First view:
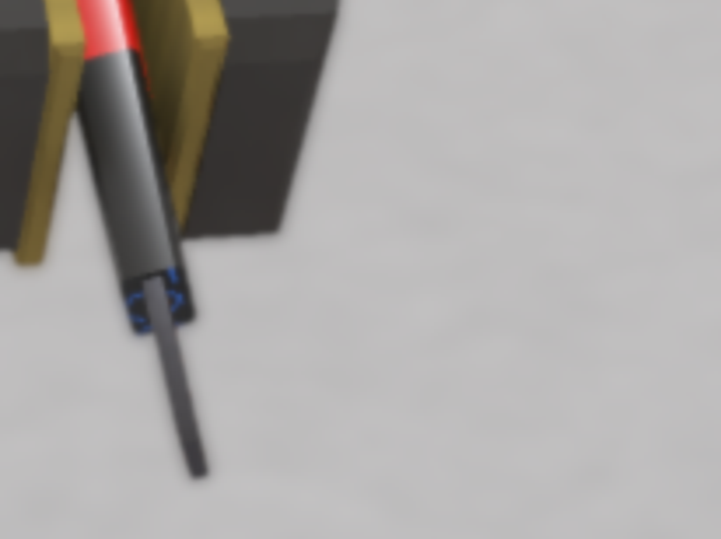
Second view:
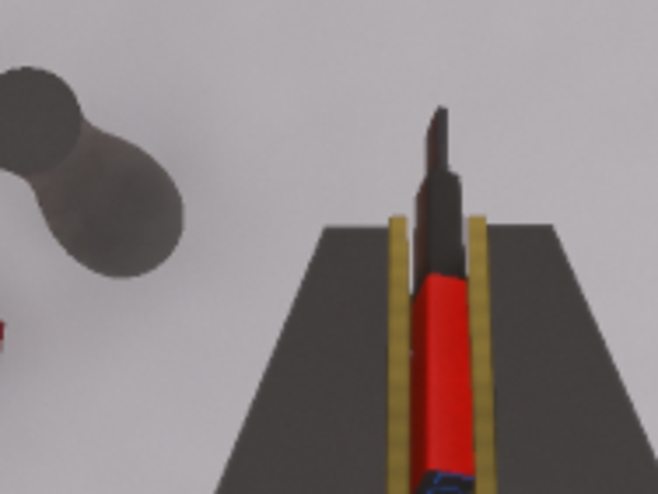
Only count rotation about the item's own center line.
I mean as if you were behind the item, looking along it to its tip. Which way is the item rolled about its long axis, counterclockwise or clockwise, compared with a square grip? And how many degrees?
18° clockwise
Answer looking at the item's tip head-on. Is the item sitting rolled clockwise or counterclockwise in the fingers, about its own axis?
counterclockwise
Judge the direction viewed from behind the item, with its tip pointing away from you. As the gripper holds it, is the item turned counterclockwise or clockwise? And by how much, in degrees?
18° clockwise
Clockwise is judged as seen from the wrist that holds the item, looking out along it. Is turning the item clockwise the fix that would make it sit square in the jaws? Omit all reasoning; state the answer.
no
